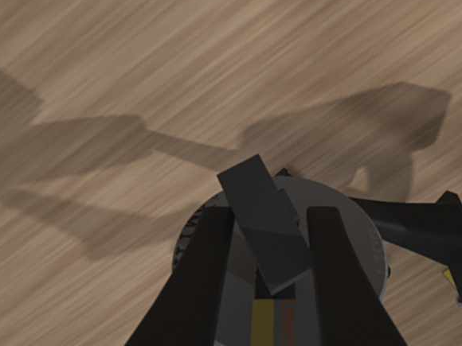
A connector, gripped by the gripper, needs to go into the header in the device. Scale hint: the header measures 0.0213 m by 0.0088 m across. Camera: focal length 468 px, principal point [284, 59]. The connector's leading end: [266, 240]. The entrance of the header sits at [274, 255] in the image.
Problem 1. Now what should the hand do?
Swing the connector's back end 29.6° away from the viewer, pivoting on its leading end. Turn it 28.3° clockwise, as seen from its back end. Shift the connector 1.9 mm to the right. Then push it straight in.

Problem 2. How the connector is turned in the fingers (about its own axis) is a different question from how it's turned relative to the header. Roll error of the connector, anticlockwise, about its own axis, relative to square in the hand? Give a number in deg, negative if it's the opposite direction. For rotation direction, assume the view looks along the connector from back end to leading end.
28.2
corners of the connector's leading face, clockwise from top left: [229, 207], [262, 189], [306, 275], [271, 296]
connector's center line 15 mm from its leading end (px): [265, 226]
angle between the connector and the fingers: 41.4°
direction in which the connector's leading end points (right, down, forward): [-0.02, 0.51, 0.86]
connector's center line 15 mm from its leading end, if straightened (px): [265, 191]
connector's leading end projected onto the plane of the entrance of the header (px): [266, 256]
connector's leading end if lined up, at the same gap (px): [275, 239]
